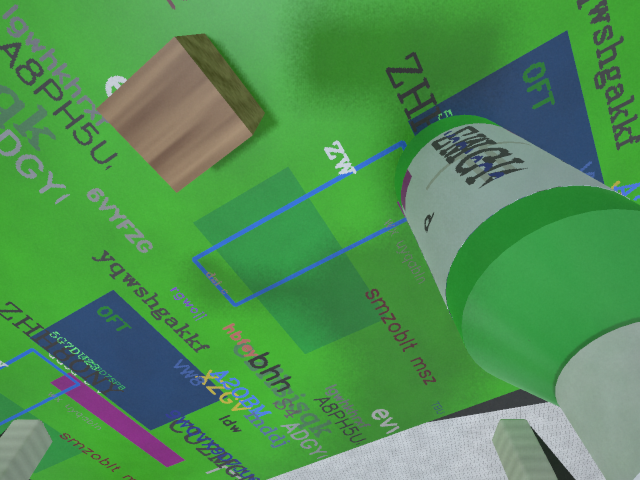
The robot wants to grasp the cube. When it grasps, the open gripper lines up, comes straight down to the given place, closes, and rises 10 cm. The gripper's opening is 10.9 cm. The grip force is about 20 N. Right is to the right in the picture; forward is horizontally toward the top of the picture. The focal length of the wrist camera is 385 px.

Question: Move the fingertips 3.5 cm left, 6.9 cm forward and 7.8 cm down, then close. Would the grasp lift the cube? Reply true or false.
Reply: false
